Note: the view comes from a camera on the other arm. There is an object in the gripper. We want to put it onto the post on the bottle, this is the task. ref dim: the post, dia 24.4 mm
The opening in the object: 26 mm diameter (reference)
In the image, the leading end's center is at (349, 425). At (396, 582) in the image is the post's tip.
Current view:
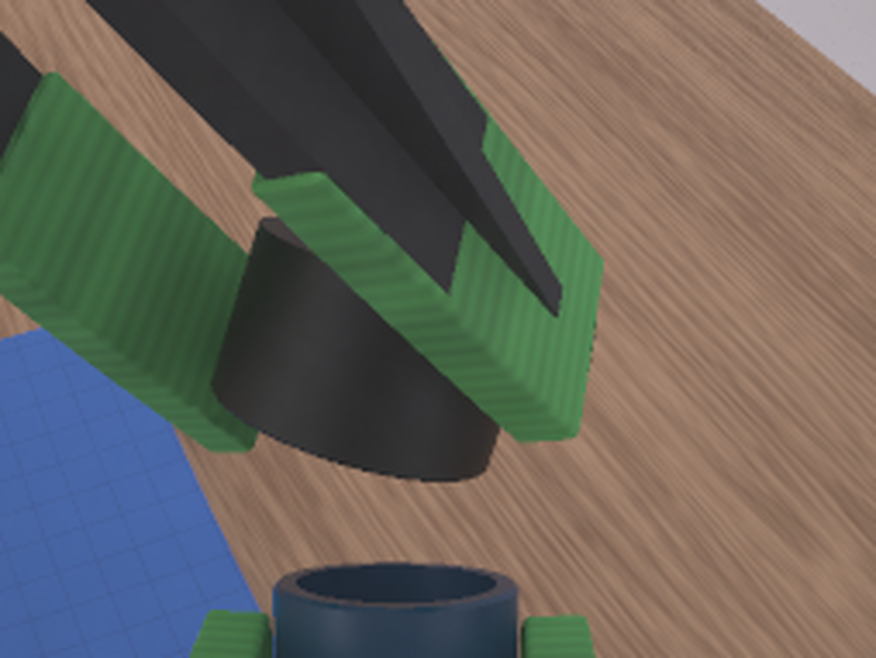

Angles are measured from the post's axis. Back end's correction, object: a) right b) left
b
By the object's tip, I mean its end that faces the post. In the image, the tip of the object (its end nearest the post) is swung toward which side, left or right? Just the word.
left
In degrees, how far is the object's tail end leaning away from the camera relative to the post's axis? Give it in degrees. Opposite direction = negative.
-11.4
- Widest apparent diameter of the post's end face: 236 px
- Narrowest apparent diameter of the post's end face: 45 px
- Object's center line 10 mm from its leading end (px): (378, 332)
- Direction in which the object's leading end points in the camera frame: [-0.29, 0.95, -0.08]
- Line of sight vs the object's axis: 74.9°
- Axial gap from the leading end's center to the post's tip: 16 mm
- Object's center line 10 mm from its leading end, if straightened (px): (350, 326)
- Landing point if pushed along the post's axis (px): (349, 582)
